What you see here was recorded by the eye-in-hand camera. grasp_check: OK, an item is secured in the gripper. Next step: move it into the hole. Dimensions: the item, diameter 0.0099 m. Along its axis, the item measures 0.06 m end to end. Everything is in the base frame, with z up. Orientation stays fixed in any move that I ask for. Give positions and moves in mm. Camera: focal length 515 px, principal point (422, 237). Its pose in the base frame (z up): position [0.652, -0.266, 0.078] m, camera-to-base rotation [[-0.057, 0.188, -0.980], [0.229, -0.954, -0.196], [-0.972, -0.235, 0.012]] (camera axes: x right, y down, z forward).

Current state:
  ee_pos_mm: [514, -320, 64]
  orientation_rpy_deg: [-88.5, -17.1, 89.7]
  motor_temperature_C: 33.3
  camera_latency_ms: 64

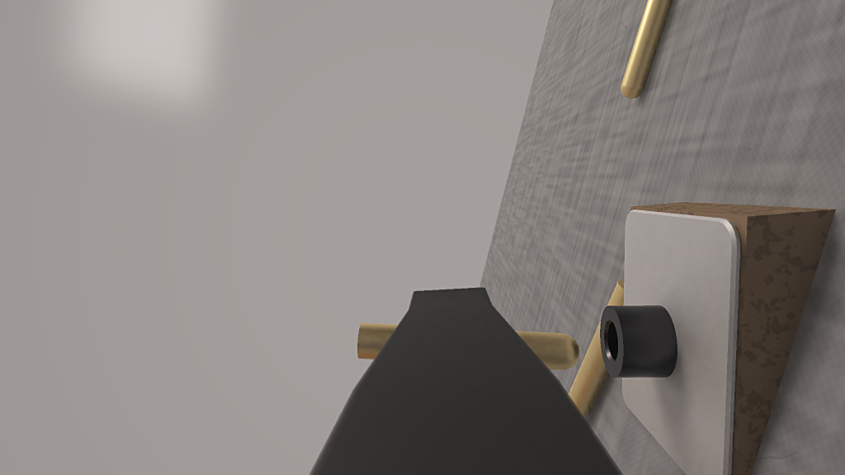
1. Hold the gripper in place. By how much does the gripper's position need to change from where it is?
[0, 0, 0]
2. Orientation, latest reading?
[-88.5, -17.1, 89.7]
